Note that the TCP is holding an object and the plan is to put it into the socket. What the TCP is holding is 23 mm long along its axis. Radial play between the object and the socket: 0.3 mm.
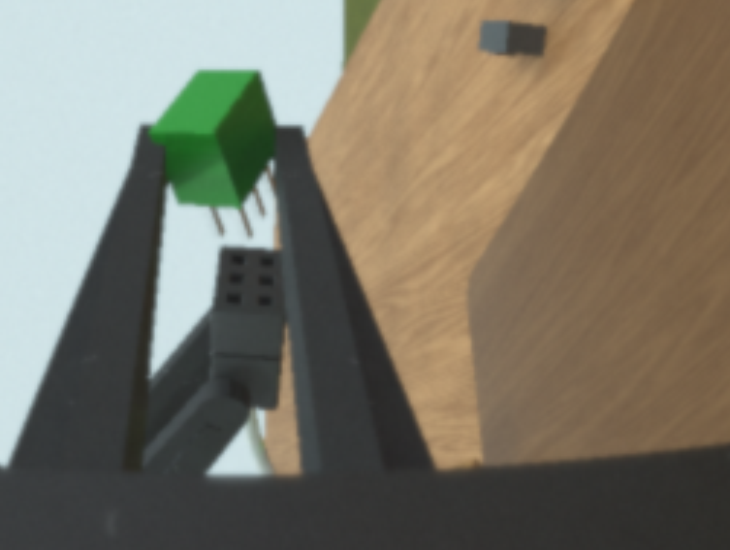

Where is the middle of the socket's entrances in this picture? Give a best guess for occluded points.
(252, 279)
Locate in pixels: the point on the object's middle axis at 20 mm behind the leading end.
(210, 113)
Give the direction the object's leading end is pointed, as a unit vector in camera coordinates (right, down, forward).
[0.26, 0.82, 0.51]
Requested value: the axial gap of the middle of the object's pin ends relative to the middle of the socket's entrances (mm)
13.2 mm
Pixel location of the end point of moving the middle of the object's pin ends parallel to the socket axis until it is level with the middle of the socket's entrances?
(242, 277)
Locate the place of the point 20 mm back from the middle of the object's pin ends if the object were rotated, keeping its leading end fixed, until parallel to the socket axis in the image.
(252, 107)
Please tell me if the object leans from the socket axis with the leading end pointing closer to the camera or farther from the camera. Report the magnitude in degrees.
Farther, 2°
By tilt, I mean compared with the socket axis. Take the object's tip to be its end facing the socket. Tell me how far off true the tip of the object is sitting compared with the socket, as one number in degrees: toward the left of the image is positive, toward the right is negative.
-18°
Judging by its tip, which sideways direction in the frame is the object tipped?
Right
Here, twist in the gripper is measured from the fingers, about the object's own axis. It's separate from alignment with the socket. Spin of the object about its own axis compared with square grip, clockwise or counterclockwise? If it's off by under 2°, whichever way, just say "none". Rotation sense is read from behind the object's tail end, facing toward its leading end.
Clockwise
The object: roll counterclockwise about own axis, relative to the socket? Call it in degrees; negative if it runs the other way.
-21
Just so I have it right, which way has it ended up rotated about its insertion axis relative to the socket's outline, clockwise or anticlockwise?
Clockwise
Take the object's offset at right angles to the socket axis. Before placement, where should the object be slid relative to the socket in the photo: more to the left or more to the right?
It should be slid more to the right.
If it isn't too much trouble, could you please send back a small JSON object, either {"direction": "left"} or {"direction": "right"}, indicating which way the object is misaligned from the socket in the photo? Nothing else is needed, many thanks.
{"direction": "left"}
